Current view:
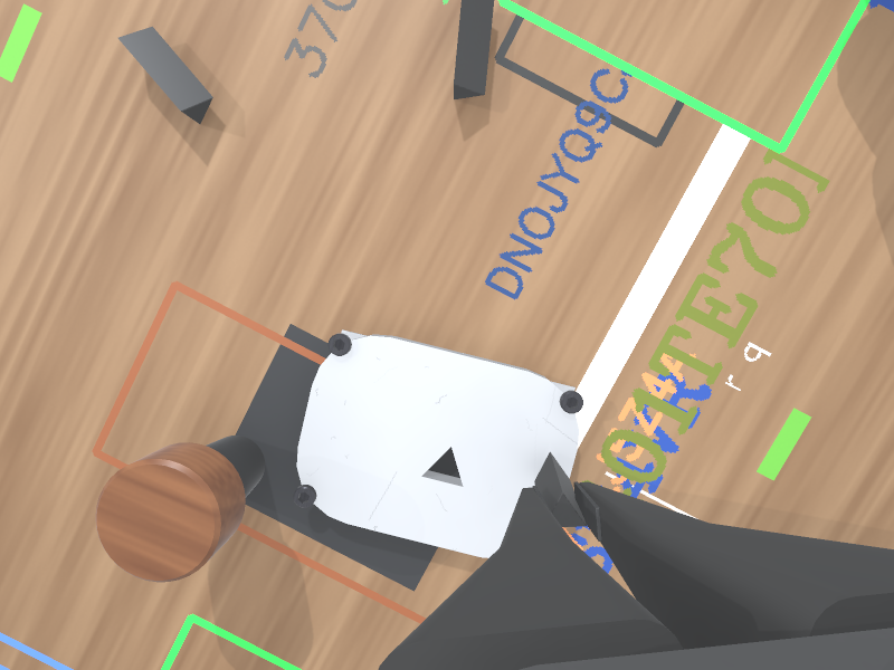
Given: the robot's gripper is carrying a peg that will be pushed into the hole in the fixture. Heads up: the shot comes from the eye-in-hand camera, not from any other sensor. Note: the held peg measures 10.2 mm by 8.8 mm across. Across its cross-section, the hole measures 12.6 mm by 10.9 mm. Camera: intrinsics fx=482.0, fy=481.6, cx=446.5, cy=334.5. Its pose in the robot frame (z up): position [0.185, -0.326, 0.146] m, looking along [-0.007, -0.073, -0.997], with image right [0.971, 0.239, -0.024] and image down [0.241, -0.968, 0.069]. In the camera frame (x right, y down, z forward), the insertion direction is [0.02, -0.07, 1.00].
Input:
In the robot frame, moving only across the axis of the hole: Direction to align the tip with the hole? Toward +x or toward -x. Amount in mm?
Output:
29.7 mm -x

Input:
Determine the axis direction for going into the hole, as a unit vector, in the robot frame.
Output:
[0.00, 0.00, -1.00]

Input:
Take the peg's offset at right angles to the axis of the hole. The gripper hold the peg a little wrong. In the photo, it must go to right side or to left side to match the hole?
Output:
Left side

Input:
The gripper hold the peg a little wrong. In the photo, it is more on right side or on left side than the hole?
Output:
Right side

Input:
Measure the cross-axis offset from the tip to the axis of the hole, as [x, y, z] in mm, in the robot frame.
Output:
[-29.7, -7.9, 0.0]

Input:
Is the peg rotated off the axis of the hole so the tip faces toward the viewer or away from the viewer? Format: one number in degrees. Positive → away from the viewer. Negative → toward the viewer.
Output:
-2

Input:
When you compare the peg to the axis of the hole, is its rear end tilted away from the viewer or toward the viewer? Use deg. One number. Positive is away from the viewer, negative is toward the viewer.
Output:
+2

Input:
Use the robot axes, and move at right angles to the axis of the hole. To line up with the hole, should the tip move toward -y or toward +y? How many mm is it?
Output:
7.9 mm -y

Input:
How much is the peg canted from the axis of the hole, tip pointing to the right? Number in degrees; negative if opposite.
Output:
+5

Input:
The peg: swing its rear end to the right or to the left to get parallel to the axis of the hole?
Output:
Right

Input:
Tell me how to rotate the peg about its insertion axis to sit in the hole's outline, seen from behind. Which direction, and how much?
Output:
Clockwise, 19 degrees

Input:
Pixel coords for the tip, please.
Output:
(551, 470)

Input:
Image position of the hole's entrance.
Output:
(445, 469)

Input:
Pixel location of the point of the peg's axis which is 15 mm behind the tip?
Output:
(558, 494)

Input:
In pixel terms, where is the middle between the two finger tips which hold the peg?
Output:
(556, 497)

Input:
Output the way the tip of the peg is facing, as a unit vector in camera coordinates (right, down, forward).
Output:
[0.10, -0.13, 0.99]

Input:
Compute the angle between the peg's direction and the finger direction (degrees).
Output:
9

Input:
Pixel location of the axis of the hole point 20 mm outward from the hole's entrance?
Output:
(443, 497)

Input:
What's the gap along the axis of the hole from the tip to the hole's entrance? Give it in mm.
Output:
1.4 mm

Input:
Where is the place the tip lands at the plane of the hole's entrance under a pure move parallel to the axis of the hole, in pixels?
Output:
(550, 468)

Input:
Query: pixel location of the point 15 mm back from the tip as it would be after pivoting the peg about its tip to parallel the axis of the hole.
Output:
(562, 490)

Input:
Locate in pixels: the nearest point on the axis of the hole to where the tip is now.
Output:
(445, 471)
